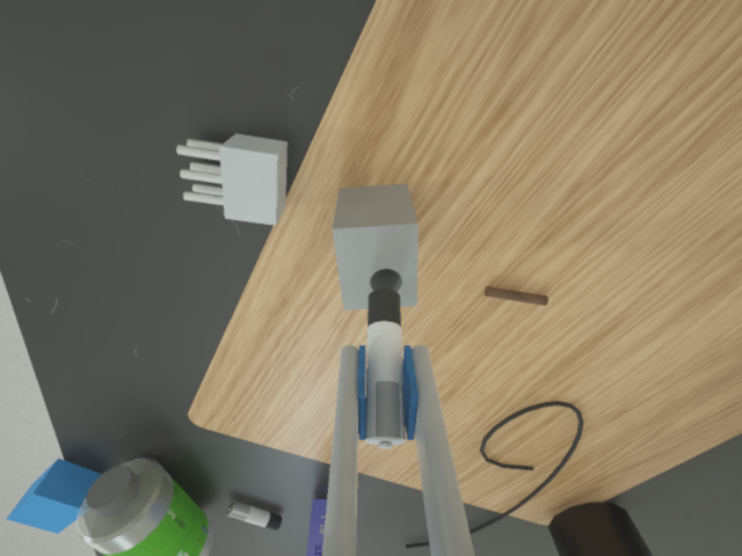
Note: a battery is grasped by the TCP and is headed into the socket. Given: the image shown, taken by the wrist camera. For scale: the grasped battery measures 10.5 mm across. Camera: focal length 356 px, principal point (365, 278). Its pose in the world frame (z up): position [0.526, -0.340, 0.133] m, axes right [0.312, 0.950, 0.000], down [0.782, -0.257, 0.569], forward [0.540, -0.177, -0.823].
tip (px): (384, 296)
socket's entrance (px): (386, 282)
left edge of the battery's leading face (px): (368, 296)
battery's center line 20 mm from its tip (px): (384, 354)
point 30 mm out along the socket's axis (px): (391, 346)
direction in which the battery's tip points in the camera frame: [0.02, -0.83, 0.55]
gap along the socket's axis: 5.4 mm
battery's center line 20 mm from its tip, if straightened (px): (387, 339)
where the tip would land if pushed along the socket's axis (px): (383, 286)
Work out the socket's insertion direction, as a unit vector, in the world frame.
[0.00, 0.00, -1.00]
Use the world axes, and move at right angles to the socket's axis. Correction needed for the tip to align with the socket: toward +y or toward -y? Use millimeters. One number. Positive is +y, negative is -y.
1.3
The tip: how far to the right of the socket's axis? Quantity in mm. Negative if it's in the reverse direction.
-1.0
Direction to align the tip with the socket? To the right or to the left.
right
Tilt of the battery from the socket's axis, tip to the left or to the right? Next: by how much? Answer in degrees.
3 deg right
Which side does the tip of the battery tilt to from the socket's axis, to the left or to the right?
right
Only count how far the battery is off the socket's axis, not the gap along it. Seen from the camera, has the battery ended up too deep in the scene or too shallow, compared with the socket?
Too deep
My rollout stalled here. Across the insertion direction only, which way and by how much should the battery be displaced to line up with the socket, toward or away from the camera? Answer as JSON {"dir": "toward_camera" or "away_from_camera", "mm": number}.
{"dir": "toward_camera", "mm": 1.7}
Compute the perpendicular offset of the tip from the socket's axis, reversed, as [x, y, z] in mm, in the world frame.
[-1.4, 1.3, 0.0]
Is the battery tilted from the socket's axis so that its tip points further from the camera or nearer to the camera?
nearer
